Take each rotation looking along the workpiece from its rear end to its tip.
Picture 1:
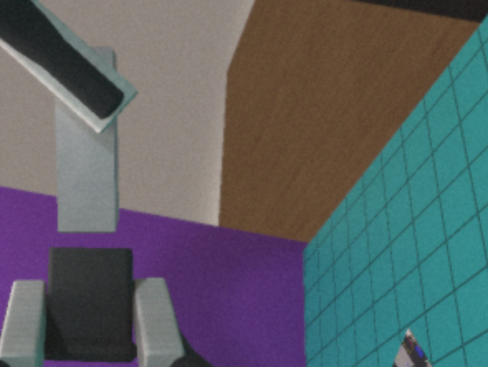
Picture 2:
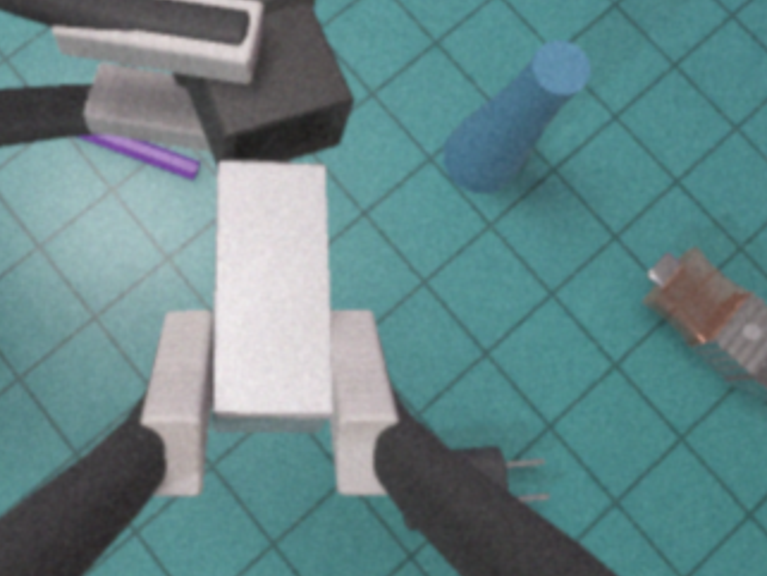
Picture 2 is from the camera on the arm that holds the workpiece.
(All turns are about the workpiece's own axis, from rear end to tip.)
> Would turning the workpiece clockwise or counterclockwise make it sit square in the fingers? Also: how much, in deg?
Counterclockwise, 5°
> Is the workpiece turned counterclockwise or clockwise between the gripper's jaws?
Clockwise
